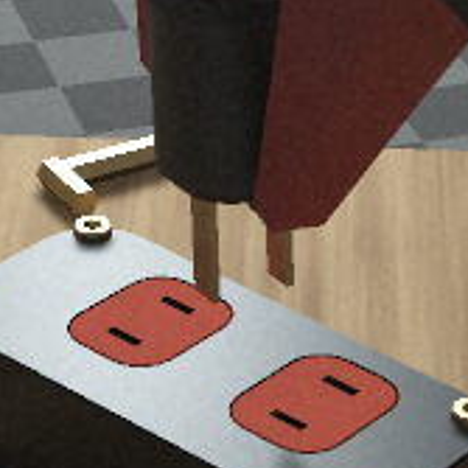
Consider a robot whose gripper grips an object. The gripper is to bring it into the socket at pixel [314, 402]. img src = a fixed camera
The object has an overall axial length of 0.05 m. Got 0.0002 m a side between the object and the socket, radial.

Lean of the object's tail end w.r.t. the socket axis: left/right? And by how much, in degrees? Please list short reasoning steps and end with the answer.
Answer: Tip at (244, 288)
30 mm back along its center line: (238, 108)
If it were straight, that would be at (247, 120)
The difference has a component of 10.4 px left
At about 6.64 px/mm, that's 10.4 / 6.64 = 1.6 mm
Its tail end leans asin(1.6 / 30) = 3° that way, so its tip points right
So: 3° left

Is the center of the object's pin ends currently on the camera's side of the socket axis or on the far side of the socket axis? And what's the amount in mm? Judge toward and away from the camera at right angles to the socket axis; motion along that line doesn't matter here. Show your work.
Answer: Tip at (244, 288), socket at (314, 402)
Gap along the axis ≈ 17.0 mm
Pushed straight in, it lands at (242, 378)
Its miss has a component of 22.7 px away from the camera
Scale that way ≈ 3.59 px/mm
Offset = 22.7 / 3.59 = 6.3 mm
So: 6.3 mm to the far side

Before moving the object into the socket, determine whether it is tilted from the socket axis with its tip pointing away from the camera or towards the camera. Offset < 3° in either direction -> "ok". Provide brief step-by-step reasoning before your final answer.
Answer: If it were straight, the object would be seen about 58° from end-on
It's seen about 66° from end-on
Its tail end leans 66 - 58 = 8° away from the camera, so its tip points towards the camera
So: towards

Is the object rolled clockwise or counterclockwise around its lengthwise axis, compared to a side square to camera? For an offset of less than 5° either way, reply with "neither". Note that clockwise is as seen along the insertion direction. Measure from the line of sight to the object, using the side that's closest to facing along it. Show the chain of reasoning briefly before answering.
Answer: Across its tip, its midline runs from (203, 298) to (285, 279)
Square to the camera, that would run from (198, 290) to (289, 286)
So it's rolled about 25° counterclockwise
So: counterclockwise

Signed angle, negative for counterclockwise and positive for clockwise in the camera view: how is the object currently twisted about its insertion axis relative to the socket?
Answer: 22°

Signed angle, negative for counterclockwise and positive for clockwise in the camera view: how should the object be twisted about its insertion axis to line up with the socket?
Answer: -22°

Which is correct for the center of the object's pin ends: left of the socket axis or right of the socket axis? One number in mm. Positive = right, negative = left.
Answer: -11.5

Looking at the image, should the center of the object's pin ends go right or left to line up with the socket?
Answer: right

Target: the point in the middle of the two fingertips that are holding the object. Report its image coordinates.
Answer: (227, 145)

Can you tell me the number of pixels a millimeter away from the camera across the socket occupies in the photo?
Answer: 3.6

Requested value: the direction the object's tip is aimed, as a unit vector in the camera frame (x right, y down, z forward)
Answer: [-0.01, 0.93, 0.37]

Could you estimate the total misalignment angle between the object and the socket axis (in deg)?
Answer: 9
